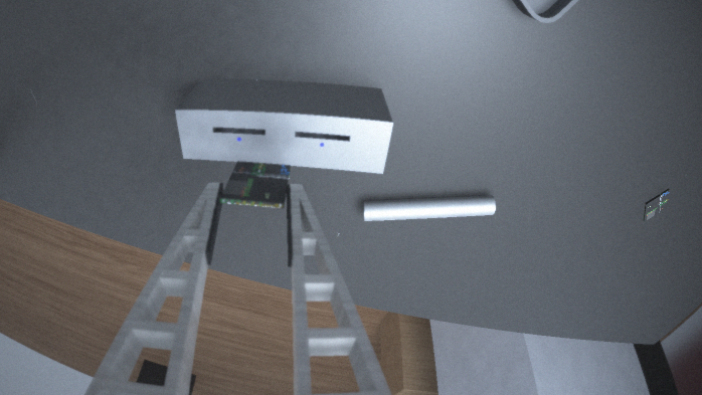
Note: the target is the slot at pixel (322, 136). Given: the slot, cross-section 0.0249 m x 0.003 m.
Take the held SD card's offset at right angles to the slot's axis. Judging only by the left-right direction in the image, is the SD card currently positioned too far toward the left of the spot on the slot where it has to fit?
Yes

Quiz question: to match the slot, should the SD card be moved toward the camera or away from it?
Toward it

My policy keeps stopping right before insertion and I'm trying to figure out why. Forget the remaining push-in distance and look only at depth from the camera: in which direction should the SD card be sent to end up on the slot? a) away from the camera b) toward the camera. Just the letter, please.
b

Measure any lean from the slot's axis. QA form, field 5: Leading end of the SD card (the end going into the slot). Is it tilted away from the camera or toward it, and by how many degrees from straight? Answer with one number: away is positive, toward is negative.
7°
